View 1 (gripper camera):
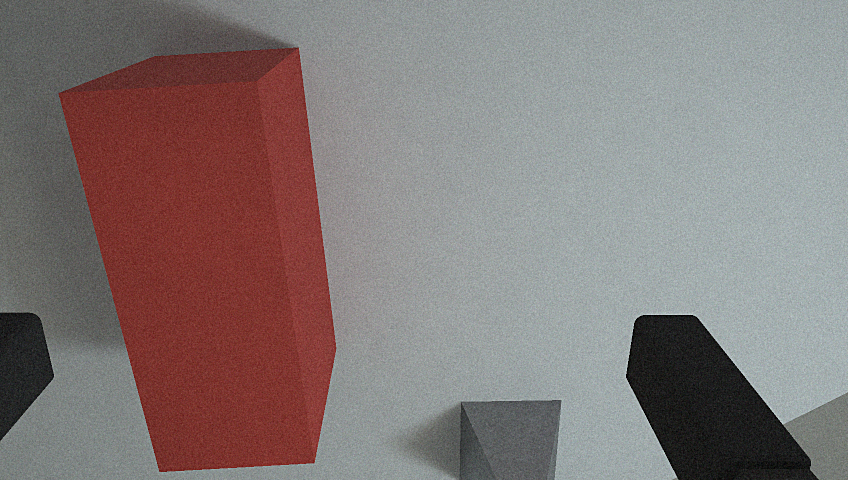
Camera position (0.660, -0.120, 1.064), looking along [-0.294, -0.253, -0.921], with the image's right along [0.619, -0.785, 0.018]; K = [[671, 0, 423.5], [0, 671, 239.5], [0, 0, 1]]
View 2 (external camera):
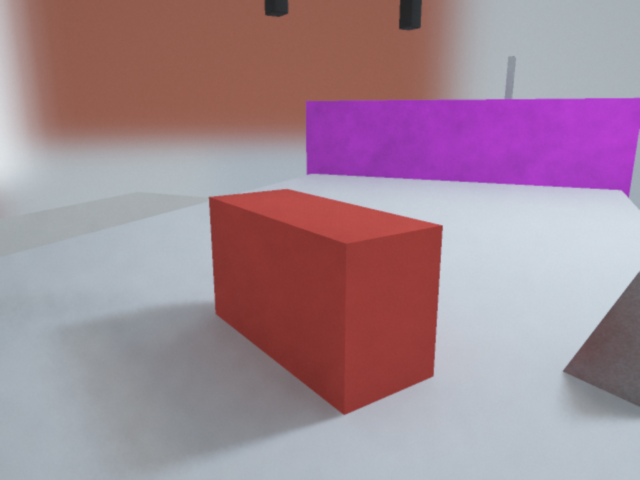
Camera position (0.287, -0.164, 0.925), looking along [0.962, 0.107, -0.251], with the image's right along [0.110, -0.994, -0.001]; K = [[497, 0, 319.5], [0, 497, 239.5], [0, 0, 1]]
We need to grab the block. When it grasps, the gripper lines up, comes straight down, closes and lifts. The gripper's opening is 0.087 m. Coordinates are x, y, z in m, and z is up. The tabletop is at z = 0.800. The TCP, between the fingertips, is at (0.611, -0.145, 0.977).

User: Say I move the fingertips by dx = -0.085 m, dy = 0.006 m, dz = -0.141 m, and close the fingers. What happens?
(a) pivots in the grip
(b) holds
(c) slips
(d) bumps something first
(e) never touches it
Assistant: b
